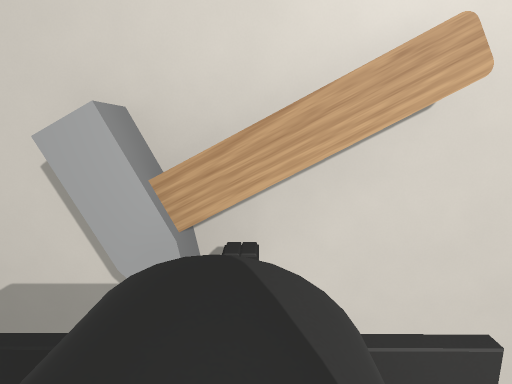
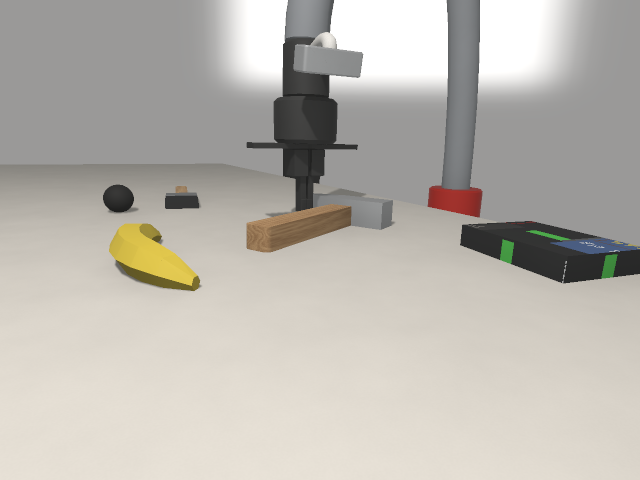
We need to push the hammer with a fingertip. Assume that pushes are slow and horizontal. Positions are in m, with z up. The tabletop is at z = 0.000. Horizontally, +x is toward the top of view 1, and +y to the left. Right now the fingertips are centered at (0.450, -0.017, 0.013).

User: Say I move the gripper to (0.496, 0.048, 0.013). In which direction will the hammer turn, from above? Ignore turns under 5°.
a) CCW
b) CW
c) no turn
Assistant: a

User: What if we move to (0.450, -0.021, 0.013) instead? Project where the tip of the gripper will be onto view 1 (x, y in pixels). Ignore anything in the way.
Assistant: (251, 256)

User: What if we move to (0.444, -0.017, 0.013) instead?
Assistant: (242, 268)
